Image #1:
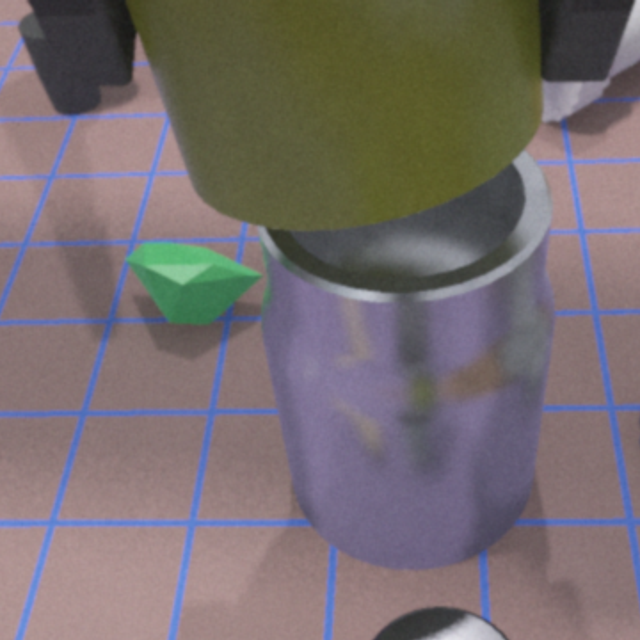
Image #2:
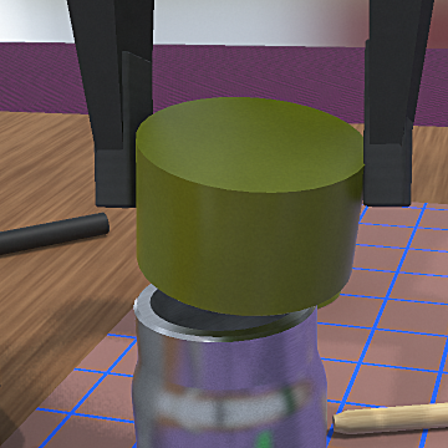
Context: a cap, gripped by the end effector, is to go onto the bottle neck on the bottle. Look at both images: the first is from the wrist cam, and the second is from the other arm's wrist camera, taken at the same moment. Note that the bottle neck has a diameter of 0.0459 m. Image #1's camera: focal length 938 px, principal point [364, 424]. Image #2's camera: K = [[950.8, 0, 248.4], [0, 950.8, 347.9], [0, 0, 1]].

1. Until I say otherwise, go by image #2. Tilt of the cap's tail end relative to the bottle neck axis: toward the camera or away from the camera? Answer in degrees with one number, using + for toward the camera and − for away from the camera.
8

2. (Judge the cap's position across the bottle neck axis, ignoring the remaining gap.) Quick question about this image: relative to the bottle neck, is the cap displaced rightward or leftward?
It's displaced rightward.

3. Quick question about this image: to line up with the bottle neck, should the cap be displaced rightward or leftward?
It should be displaced leftward.

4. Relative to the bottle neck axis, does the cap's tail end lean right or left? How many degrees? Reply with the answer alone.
right, 5°

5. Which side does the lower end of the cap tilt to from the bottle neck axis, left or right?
left

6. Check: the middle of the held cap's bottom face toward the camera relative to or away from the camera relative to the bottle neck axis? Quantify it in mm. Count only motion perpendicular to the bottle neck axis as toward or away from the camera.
toward, 2.2 mm

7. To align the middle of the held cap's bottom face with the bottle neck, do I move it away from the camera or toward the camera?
away
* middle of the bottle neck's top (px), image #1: [402, 194]
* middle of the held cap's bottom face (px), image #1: [362, 128]
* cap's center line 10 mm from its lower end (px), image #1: [348, 62]
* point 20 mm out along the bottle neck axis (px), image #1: [398, 76]
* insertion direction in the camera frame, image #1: [0.06, 0.62, 0.78]
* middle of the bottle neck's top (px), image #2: [225, 297]
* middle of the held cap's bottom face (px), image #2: [244, 257]
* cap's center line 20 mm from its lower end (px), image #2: [250, 181]
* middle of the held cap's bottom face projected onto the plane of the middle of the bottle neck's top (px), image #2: [246, 300]
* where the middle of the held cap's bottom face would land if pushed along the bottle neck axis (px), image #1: [366, 193]

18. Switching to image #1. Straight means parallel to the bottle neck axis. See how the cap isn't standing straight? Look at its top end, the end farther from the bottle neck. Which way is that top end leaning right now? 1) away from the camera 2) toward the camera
1

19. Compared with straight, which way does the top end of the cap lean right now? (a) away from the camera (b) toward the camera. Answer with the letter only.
a
